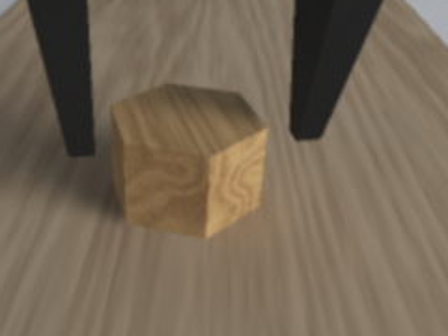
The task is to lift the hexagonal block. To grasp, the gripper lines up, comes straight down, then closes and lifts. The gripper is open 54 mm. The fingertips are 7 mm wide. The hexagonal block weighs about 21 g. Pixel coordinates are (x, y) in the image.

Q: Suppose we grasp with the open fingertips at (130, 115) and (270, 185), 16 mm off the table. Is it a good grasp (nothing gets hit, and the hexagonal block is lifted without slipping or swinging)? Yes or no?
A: Yes
